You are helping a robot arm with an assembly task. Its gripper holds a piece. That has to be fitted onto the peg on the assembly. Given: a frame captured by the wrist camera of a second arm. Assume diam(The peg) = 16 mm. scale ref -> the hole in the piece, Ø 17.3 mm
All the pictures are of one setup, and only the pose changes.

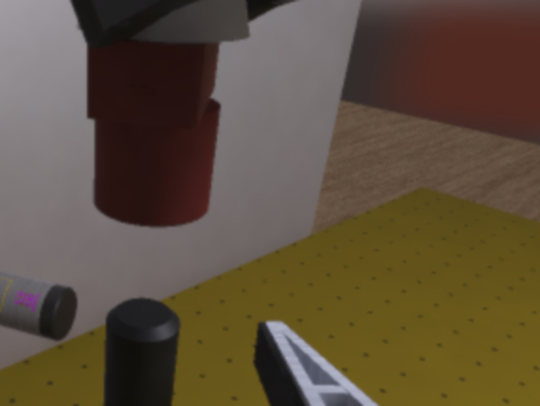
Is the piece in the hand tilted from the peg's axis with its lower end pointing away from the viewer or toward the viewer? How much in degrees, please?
0.0 degrees
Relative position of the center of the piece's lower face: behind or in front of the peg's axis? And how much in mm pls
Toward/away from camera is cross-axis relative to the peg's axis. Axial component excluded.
0 mm
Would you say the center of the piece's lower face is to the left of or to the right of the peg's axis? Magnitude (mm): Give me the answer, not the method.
0 mm

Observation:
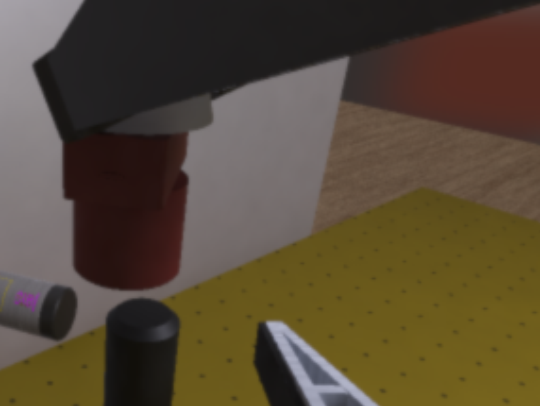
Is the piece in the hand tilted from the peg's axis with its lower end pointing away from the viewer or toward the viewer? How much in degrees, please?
Toward, 0.6 degrees
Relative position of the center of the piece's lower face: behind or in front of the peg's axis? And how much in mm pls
Behind, 2 mm
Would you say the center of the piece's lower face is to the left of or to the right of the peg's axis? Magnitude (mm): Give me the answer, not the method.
Left, 4 mm

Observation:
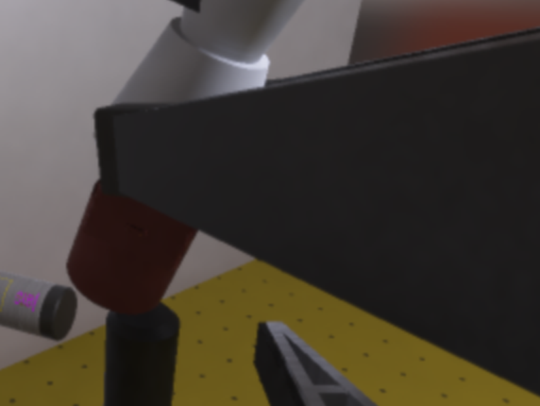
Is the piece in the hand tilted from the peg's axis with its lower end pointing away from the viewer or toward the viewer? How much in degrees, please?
Away, 11.8 degrees
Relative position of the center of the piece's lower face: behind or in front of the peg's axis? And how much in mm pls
Behind, 5 mm
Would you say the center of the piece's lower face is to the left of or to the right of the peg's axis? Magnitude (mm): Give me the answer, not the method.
Left, 6 mm

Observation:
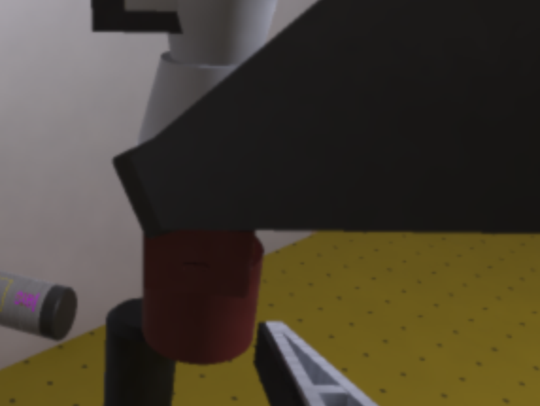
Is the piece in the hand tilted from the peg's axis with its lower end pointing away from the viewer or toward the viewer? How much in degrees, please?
Away, 2.5 degrees
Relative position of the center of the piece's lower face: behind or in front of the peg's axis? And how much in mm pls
In front, 6 mm
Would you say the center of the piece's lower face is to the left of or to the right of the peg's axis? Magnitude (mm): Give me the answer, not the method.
Right, 11 mm

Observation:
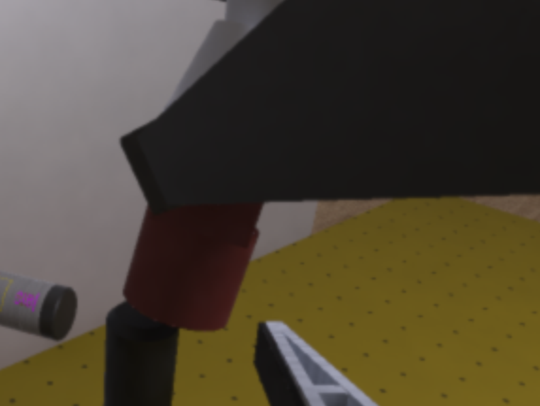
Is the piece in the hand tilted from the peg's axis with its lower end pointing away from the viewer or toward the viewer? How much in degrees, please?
Toward, 10.7 degrees
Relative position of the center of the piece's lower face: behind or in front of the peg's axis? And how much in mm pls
In front, 4 mm
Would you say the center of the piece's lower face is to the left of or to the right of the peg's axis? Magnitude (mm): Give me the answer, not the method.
Right, 6 mm

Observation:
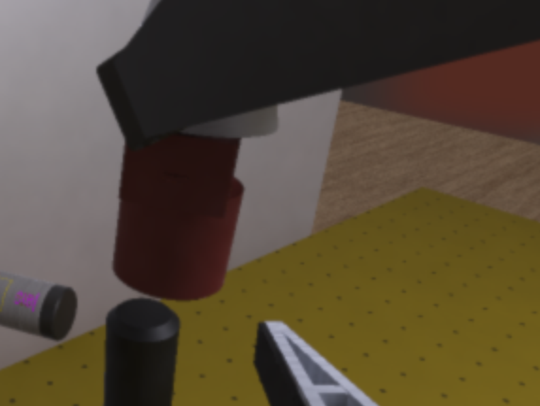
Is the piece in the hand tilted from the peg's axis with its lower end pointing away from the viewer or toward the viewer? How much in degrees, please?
Toward, 1.4 degrees
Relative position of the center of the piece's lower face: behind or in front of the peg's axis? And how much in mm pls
In front, 4 mm
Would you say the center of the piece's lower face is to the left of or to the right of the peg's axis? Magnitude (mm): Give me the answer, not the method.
Right, 4 mm

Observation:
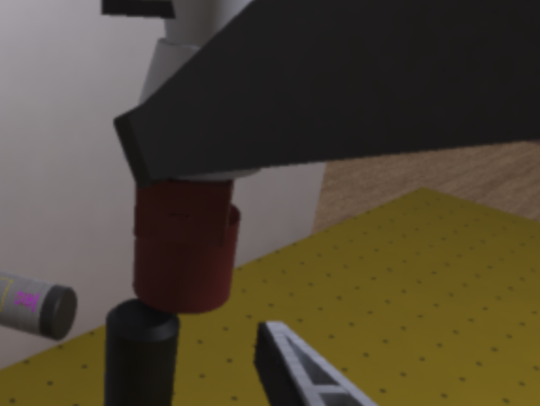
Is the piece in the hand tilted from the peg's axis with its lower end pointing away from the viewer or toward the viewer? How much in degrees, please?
Toward, 0.2 degrees
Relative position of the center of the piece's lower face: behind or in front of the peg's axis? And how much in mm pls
Behind, 11 mm
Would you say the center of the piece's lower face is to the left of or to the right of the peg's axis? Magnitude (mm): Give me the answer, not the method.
Right, 8 mm

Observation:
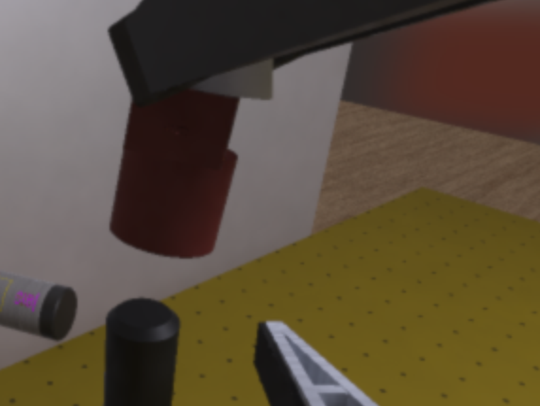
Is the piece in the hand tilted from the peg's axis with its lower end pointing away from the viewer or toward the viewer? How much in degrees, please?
Toward, 5.7 degrees
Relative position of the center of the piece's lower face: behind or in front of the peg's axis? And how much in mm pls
Behind, 5 mm
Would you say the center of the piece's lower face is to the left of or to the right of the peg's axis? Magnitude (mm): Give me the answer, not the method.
Right, 3 mm
